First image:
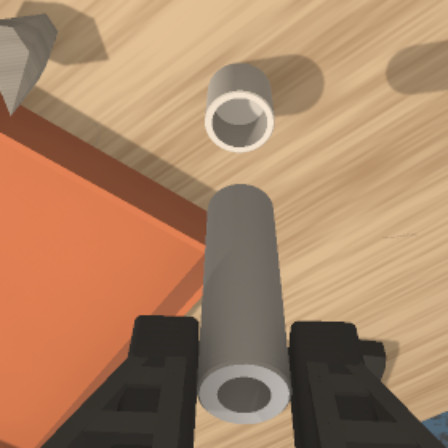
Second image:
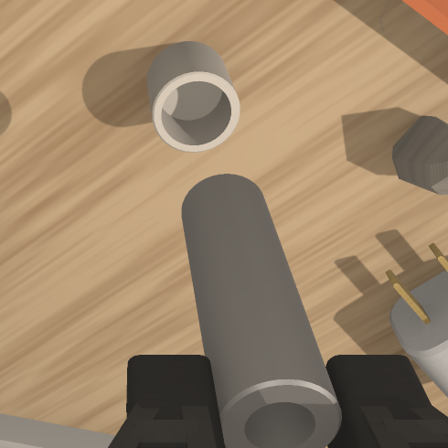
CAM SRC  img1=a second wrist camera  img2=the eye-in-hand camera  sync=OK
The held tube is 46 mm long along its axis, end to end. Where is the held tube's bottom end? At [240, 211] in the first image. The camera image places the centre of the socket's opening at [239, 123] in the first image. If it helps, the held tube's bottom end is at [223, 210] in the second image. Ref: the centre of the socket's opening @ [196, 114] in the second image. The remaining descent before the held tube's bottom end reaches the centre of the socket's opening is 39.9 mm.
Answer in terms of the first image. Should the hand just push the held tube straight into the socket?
Yes. It's lined up and straight, so slide it straight in.
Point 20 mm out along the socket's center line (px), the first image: [240, 161]
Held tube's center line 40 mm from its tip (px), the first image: [243, 361]
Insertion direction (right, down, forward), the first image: [0.04, -0.49, 0.87]
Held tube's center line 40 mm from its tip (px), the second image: [269, 386]
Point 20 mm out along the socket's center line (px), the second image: [207, 157]
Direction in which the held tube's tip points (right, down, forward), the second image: [0.00, -0.52, 0.85]
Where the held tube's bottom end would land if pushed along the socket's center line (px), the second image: [196, 112]
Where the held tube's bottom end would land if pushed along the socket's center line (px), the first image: [239, 124]
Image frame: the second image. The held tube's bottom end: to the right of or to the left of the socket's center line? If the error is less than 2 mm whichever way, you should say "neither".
neither
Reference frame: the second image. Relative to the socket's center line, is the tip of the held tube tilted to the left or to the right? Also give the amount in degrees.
0°
